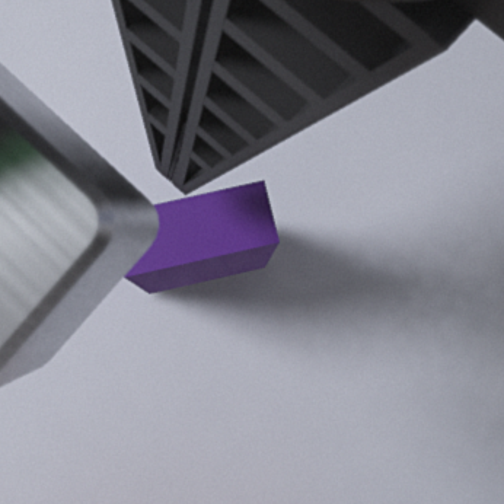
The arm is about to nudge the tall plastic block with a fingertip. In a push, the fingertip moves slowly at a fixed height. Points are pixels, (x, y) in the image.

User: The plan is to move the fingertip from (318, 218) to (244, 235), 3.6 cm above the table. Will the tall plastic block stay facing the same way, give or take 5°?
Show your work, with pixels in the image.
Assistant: In the image, it goes mostly left.
The center of mass is at (199, 244).
The push's line passes through the center of mass.
Pushing left, through the center of mass, slides it with almost no turn.
Answer: Yes.
